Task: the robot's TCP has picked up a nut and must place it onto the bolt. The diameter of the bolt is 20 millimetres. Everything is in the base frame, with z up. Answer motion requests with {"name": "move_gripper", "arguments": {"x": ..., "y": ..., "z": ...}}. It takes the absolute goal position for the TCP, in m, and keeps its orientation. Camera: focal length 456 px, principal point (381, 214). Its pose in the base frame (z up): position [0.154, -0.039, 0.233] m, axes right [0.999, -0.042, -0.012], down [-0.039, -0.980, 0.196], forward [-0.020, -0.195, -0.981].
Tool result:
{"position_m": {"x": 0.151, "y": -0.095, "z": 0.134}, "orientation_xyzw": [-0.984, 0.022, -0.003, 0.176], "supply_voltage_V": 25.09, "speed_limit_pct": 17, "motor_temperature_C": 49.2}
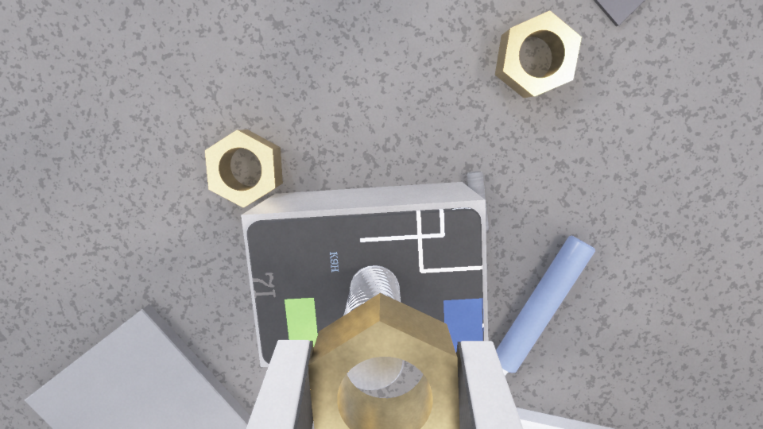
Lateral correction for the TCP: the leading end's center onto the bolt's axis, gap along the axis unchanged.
{"name": "move_gripper", "arguments": {"x": 0.147, "y": -0.100, "z": 0.134}}
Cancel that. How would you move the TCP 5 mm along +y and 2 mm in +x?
{"name": "move_gripper", "arguments": {"x": 0.153, "y": -0.090, "z": 0.134}}
